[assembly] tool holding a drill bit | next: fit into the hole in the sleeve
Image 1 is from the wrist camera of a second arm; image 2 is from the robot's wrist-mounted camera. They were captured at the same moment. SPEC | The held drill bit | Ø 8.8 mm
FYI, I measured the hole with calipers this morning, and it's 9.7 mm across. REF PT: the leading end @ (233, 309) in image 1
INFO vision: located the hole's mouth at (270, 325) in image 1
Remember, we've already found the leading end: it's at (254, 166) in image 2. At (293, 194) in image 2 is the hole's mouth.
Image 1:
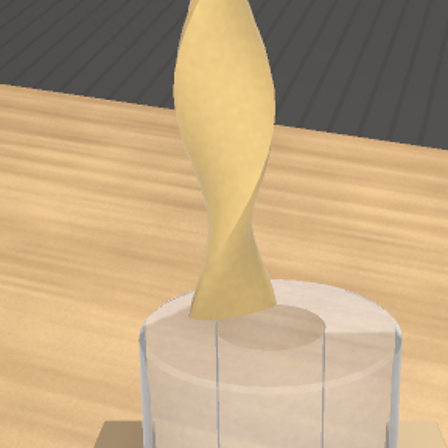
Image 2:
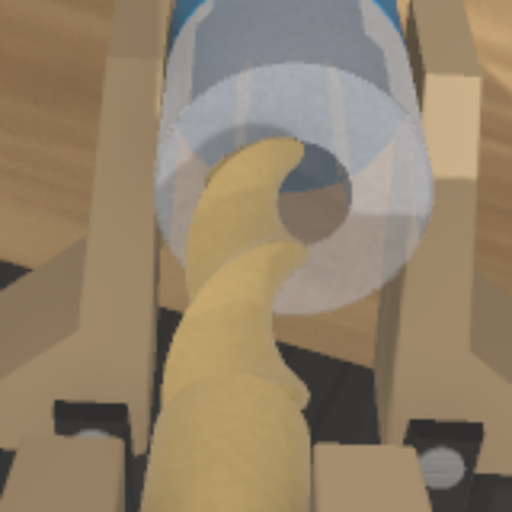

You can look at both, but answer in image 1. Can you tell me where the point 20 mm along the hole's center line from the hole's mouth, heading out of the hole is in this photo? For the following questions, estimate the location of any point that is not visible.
(270, 99)
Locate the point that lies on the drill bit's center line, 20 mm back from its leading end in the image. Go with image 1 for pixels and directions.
(224, 86)
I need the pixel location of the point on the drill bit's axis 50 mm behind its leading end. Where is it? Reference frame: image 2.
(229, 469)
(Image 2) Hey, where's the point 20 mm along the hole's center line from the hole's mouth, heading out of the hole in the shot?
(299, 321)
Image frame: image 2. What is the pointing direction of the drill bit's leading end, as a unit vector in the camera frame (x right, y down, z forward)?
[0.04, -0.22, 0.97]
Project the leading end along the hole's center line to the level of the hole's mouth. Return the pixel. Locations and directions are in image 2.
(254, 164)
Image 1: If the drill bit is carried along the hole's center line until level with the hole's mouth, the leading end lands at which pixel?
(233, 314)
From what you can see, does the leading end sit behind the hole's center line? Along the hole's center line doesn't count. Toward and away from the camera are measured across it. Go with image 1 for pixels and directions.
Yes
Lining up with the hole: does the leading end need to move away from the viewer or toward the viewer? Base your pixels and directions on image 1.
Toward
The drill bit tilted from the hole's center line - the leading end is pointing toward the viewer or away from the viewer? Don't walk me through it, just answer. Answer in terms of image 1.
Toward
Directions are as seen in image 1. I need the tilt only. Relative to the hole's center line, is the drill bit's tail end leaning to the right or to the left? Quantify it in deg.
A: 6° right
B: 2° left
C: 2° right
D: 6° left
B
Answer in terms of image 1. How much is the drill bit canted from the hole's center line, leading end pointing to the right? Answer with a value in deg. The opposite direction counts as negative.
2
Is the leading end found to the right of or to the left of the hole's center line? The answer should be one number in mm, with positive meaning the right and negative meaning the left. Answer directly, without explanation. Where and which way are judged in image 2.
-3.1
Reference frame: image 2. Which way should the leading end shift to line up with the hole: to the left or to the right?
Right
